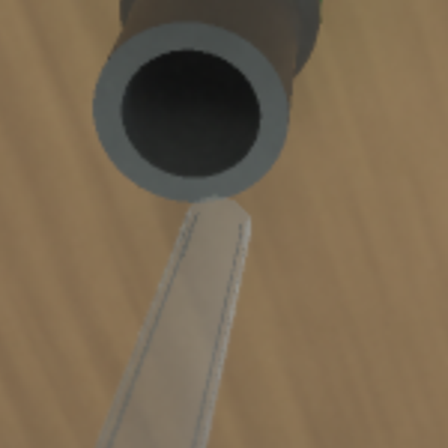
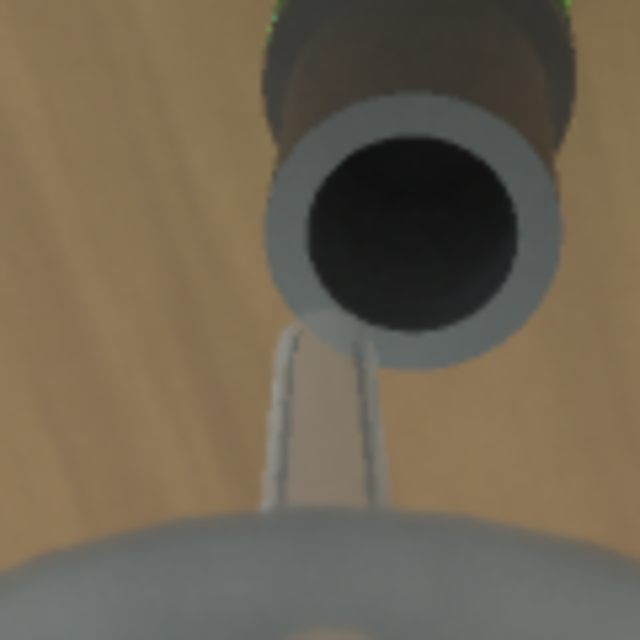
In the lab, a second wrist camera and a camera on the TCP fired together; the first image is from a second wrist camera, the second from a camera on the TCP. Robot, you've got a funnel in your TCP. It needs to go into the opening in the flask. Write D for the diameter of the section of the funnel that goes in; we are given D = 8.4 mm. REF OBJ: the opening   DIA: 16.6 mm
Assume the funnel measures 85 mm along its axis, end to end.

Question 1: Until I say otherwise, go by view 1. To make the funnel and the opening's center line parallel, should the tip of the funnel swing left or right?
left
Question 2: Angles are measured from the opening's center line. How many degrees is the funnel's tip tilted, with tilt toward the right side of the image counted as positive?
2.6°
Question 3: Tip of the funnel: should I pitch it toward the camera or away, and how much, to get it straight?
Away, 2.0°
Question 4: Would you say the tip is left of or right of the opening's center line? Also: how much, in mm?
right, 6 mm
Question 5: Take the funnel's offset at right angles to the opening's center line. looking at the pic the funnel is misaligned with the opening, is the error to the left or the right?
to the right
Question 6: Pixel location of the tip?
(218, 225)
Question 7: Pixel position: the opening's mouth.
(191, 115)
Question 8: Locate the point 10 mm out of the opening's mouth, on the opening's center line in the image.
(180, 150)
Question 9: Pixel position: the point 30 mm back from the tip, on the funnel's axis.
(163, 407)
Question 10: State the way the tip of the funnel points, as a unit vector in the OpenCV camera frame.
[0.05, -0.44, 0.89]
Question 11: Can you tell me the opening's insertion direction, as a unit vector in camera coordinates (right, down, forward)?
[0.00, -0.42, 0.91]
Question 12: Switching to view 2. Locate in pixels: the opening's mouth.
(411, 235)
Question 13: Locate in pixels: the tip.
(325, 355)
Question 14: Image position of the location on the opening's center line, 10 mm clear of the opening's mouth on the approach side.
(409, 285)
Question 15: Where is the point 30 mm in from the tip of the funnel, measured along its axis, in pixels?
(327, 567)
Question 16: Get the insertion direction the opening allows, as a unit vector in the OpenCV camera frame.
[0.10, -0.43, 0.90]
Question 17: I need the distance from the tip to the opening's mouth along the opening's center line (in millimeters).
26 mm
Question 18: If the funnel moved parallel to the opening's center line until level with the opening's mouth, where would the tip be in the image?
(341, 219)
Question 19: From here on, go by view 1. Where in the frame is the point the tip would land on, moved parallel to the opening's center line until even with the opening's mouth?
(238, 124)
